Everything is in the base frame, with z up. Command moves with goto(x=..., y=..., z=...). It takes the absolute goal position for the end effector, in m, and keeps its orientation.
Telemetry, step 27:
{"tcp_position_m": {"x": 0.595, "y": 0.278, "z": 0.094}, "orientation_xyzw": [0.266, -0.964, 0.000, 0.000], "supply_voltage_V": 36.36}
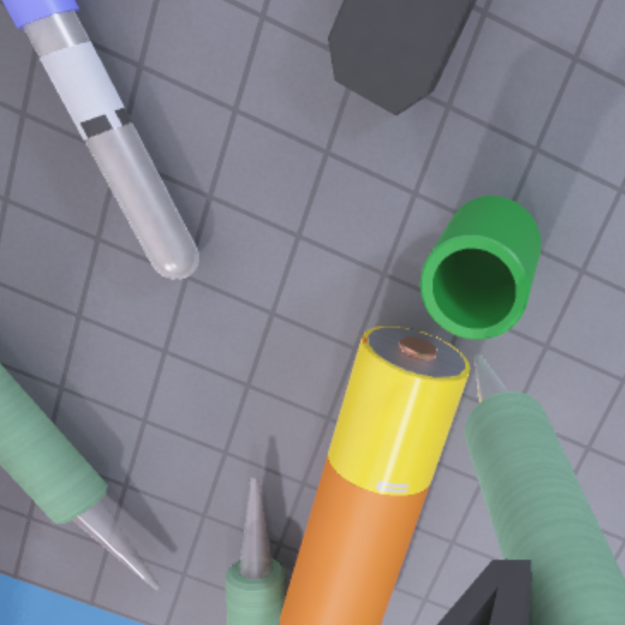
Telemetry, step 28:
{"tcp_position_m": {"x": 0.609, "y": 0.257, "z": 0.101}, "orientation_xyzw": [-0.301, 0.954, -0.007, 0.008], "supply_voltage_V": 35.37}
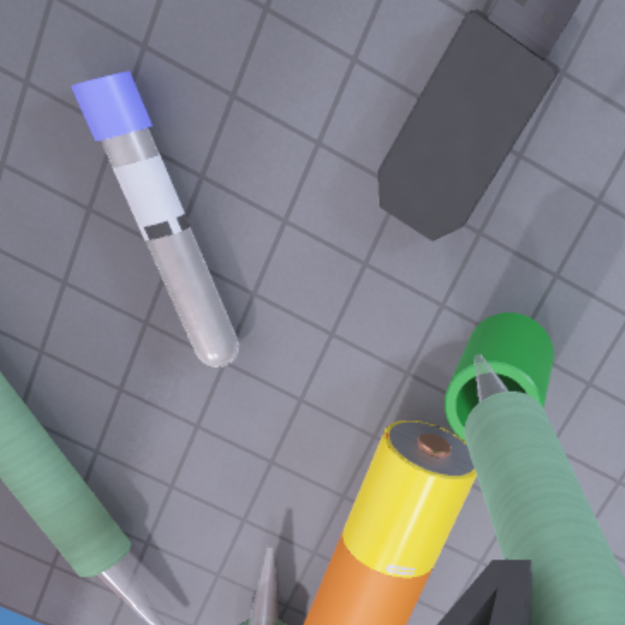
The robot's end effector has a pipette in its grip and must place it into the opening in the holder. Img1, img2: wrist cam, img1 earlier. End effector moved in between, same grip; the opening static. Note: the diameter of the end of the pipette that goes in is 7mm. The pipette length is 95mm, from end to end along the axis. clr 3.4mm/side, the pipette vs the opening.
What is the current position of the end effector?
{"x": 0.609, "y": 0.257, "z": 0.101}

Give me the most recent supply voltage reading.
35.37 V

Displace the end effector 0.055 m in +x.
goto(x=0.664, y=0.257, z=0.101)
